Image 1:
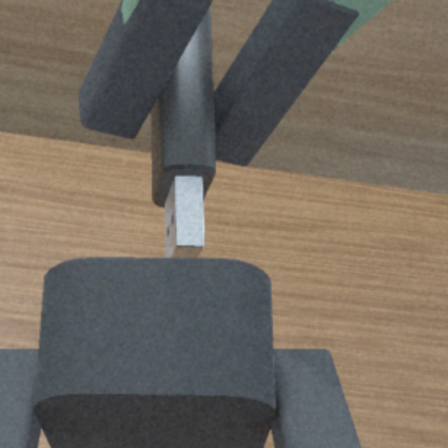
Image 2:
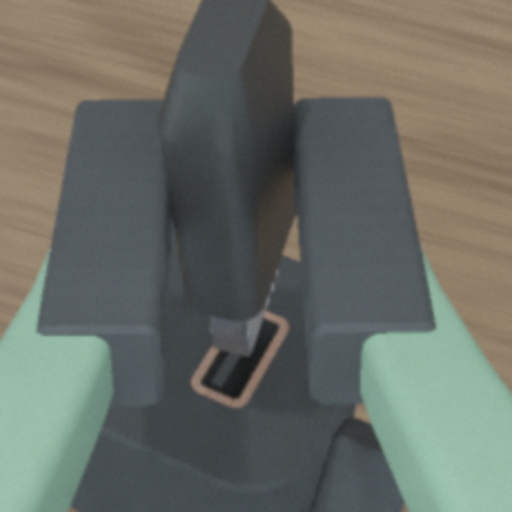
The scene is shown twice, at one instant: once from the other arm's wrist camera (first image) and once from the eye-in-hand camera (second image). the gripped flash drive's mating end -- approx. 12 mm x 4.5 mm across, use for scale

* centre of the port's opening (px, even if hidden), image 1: (183, 307)
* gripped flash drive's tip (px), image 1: (184, 259)
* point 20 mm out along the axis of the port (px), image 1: (184, 200)
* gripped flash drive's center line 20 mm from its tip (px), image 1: (181, 145)
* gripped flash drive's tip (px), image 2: (246, 308)
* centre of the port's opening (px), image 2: (240, 354)
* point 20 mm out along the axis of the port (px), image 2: (251, 243)
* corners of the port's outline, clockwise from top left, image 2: (243, 309), (282, 325), (238, 402), (198, 384)
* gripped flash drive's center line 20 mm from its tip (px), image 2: (238, 210)
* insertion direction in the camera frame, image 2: [-0.05, 0.73, 0.68]
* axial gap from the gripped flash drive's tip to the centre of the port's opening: 8.8 mm
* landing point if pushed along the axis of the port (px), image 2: (241, 354)
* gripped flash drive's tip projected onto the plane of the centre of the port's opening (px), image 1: (184, 307)
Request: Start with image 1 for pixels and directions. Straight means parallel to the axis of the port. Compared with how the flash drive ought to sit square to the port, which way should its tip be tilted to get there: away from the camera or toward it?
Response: Toward it
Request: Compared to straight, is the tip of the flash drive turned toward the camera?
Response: No
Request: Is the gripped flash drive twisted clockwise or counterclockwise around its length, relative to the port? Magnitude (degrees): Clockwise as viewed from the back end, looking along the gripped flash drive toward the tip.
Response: counterclockwise, 8.1 degrees
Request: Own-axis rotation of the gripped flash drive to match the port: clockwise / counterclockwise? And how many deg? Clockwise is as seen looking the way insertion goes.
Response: clockwise, 8.1 degrees
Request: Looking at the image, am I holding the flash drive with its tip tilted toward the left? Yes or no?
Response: No
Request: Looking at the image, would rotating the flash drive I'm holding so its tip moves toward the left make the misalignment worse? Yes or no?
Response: No
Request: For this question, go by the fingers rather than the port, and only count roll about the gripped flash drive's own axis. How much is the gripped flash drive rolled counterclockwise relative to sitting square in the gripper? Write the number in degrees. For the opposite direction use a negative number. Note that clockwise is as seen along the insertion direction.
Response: -17.8
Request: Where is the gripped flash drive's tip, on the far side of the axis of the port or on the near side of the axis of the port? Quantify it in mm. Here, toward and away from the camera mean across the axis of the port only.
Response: 0.0 mm
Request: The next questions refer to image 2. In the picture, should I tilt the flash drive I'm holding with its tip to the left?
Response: Yes
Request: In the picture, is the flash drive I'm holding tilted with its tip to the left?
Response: No
